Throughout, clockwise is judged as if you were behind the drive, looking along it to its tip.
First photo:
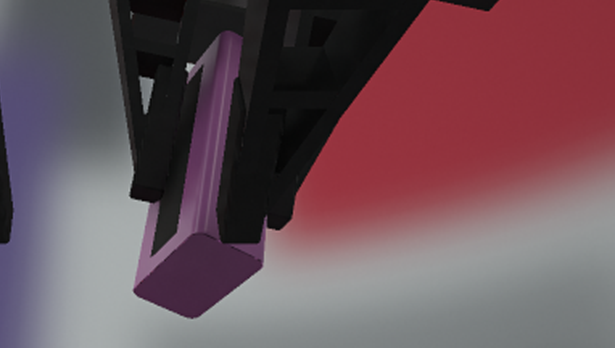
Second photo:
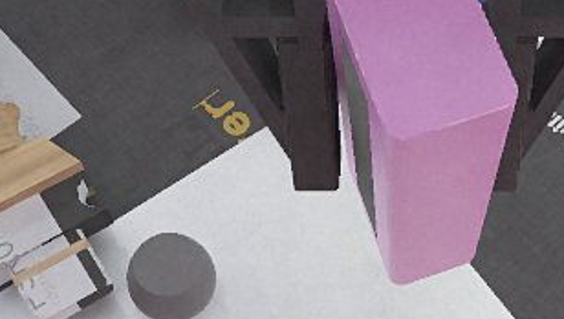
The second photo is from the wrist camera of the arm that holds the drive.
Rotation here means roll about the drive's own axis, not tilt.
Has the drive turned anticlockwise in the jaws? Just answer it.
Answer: Yes

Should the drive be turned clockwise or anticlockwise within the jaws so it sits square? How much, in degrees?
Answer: 19 degrees clockwise
